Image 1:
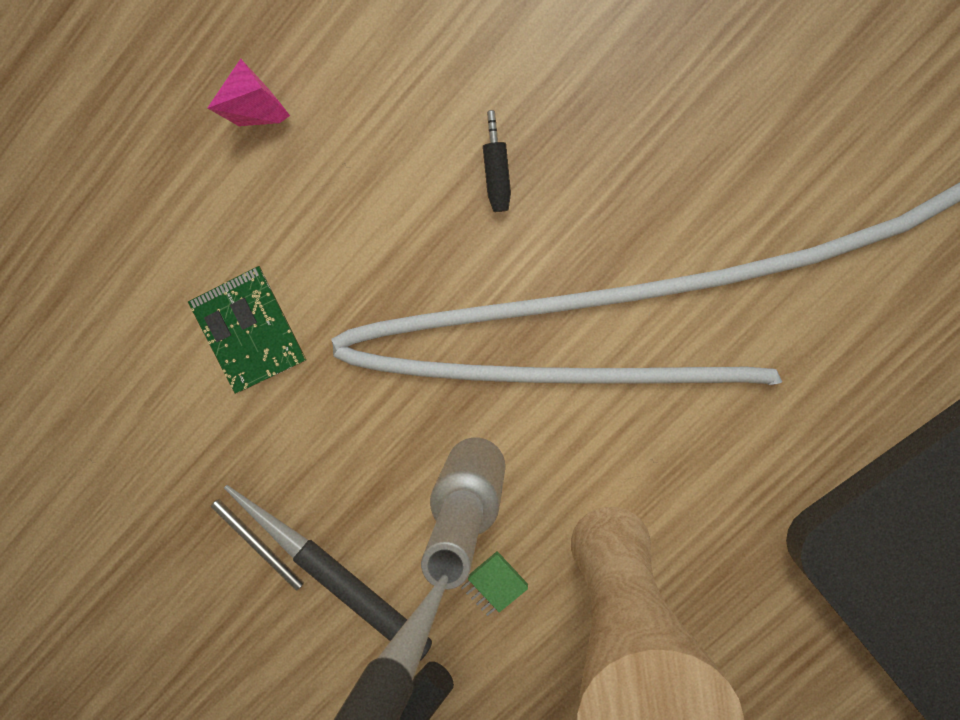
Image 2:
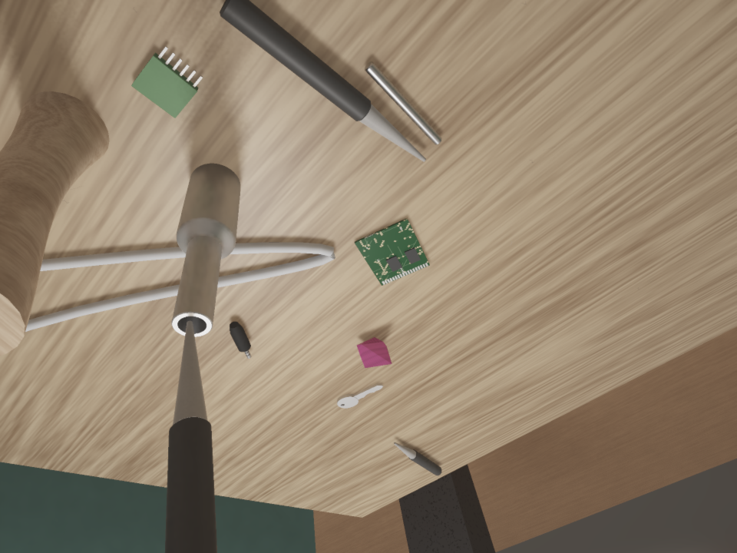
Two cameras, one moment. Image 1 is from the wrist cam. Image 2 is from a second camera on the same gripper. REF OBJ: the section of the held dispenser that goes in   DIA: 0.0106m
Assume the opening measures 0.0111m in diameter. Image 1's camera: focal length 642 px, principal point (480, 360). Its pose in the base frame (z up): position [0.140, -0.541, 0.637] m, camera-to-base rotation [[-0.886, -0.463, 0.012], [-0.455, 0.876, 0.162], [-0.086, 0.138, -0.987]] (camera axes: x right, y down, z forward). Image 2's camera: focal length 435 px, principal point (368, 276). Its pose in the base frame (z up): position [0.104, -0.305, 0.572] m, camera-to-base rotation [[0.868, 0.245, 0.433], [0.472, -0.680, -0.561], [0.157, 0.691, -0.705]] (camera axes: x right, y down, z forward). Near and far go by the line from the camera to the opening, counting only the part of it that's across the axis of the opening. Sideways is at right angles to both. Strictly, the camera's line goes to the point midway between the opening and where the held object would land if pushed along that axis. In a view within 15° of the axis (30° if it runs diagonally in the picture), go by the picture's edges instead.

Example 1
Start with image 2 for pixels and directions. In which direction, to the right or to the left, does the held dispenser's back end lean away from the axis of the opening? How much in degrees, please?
6.8° right

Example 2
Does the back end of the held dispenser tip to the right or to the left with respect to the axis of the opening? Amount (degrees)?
6.8° right

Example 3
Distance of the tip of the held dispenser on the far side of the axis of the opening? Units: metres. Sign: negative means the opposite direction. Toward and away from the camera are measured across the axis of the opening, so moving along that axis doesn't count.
-0.0030

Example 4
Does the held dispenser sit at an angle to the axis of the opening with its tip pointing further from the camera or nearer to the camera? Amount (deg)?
5.7° further

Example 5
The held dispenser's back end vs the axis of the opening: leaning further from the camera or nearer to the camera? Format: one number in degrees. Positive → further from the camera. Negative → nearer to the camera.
-5.7

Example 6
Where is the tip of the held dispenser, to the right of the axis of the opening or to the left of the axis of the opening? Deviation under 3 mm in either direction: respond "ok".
ok

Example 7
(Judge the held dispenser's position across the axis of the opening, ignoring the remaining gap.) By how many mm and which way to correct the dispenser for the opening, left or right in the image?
1.1 mm right
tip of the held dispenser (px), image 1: (444, 578)
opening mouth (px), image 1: (445, 566)
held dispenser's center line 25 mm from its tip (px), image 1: (418, 626)
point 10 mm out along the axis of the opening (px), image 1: (440, 582)
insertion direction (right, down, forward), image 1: [0.09, -0.14, 0.99]
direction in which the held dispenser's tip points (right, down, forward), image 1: [0.23, -0.19, 0.96]
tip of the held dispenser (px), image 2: (189, 322)
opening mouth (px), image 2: (192, 325)
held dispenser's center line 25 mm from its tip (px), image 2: (190, 373)
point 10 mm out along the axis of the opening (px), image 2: (188, 345)
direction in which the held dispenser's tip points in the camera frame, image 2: [-0.30, -0.63, 0.72]
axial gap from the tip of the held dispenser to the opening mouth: 0.0014 m
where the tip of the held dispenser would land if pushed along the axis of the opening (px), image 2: (190, 320)
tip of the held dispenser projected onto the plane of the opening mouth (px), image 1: (445, 576)

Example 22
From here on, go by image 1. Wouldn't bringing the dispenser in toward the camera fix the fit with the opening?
Yes

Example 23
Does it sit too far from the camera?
Yes.
